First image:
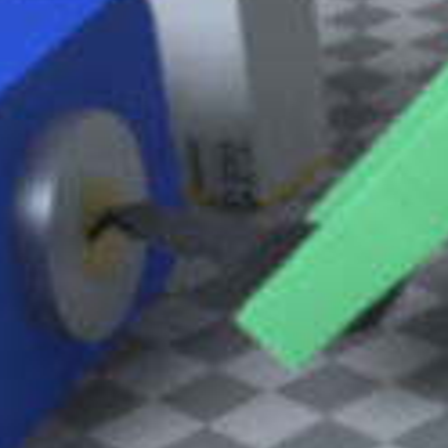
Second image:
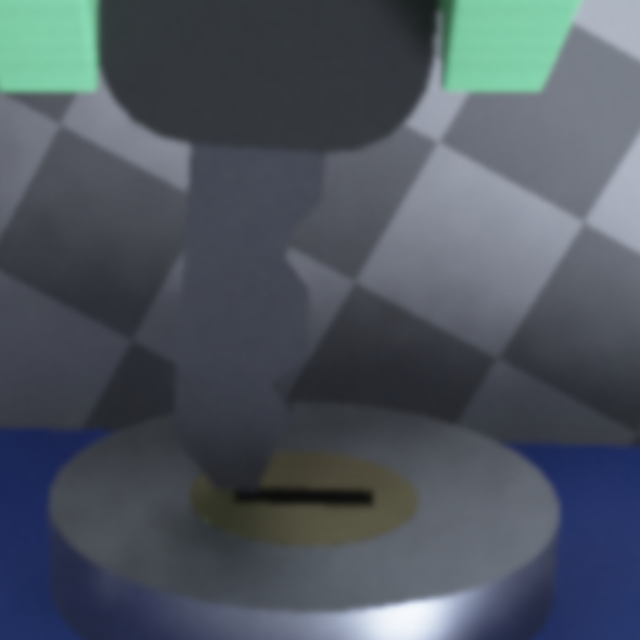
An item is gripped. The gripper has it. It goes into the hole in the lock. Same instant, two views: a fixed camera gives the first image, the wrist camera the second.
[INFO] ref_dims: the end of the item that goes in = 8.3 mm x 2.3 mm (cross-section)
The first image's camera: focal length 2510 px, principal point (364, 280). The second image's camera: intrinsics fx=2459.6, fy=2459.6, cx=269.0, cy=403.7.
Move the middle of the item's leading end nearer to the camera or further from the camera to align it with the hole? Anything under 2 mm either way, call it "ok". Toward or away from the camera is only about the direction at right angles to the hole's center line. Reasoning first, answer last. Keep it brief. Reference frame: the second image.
The second image: tip at (236, 486), hole at (304, 497)
The first image: tip at (115, 215), hole at (99, 226)
Let g be the gap along the axis, d the offset away from the second image's camera, and s the offset to the right in the second image
s ≈ -4.2 mm
In the second image it looks 0.6 mm out along the axis: 0.91 g + 0.41 d + 0.01 s = 0.6
In the first image it looks -1.6 mm across the axis (down is positive): 0.88 d + 0.47 s = -1.6
Solving: g = 0.5 mm, d = 0.4 mm
So: ok

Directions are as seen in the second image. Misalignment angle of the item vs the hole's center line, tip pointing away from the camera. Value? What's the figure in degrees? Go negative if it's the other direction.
-12

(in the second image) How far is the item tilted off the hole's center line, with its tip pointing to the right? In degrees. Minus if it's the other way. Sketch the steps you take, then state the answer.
Tip at (236, 486)
20 mm back along its center line: (257, 164)
If it were straight, that would be at (241, 176)
The difference has a component of 15.4 px to the right
At about 16.71 px/mm, that's 15.4 / 16.71 = 0.9 mm
Its tail end leans asin(0.9 / 20) = 3° that way, so its tip points to the left
So: -3

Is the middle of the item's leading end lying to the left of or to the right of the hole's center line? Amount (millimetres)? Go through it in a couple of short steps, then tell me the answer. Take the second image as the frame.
Tip at (236, 486), hole at (304, 497)
Gap along the axis ≈ 0.5 mm
Pushed straight in, it lands at (236, 492)
Its miss has a component of 67.3 px to the left
Scale that way ≈ 16.11 px/mm
Offset = 67.3 / 16.11 = 4.2 mm
So: left, 4.2 mm
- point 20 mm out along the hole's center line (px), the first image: (235, 234)
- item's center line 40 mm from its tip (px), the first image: (384, 293)
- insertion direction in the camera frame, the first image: [-0.94, -0.06, 0.33]
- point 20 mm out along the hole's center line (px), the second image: (311, 187)
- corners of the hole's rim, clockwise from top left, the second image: (235, 486), (373, 490), (374, 508), (233, 504)
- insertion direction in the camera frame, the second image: [-0.02, 0.93, 0.38]
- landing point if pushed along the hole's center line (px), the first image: (112, 215)

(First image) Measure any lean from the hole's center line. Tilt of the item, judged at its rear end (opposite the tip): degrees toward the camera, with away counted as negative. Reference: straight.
-3°

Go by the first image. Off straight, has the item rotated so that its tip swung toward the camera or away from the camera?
Toward the camera
